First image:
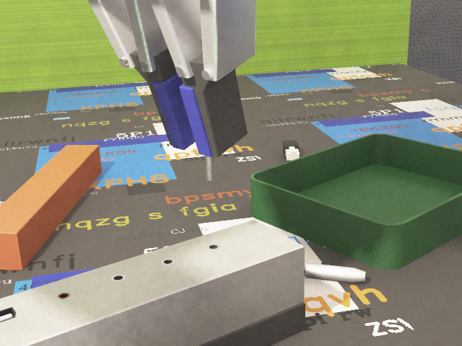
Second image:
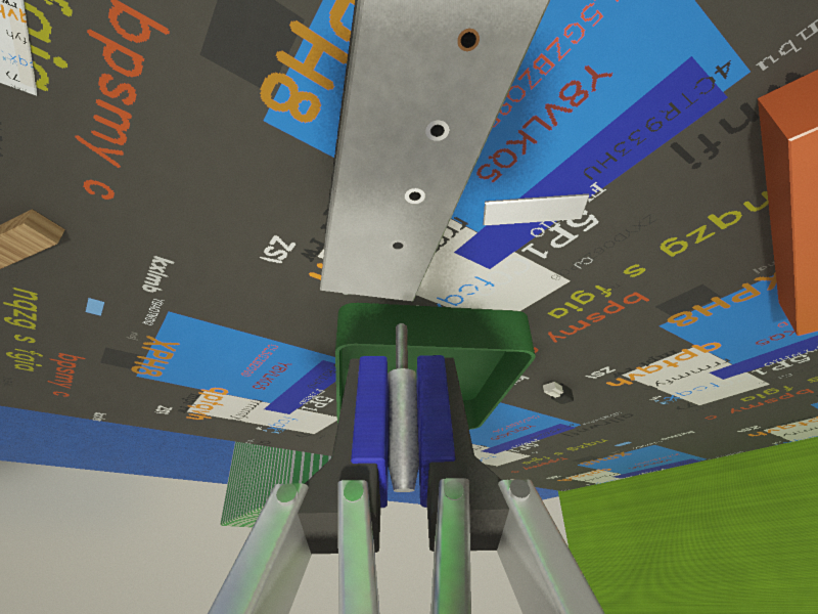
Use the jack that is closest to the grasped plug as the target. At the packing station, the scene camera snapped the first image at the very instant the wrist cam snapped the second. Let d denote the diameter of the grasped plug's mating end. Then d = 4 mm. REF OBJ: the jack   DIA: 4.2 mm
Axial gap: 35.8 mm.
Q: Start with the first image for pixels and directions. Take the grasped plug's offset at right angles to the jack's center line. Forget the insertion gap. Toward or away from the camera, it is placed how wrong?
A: Too far away from the camera
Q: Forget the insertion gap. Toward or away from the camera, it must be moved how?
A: Toward the camera
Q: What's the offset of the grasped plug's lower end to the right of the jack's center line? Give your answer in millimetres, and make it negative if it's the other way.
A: -0.4
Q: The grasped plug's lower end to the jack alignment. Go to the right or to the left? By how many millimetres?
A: Right, 0.4 mm
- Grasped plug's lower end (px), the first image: (209, 180)
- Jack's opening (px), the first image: (213, 247)
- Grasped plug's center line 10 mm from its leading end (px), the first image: (209, 160)
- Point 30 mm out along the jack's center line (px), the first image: (211, 191)
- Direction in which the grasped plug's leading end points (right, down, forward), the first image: [0.01, 0.95, 0.32]
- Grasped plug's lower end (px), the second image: (401, 325)
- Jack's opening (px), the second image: (397, 245)
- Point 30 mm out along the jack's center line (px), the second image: (398, 311)
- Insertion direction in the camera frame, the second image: [-0.02, -0.84, 0.54]
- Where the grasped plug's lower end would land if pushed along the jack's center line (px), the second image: (400, 246)
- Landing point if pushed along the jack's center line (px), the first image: (212, 246)
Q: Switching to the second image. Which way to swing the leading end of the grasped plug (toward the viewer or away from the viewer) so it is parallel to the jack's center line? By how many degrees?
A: Away, 1°
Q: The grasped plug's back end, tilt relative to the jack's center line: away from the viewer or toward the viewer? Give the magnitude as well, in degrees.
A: Away, 1°
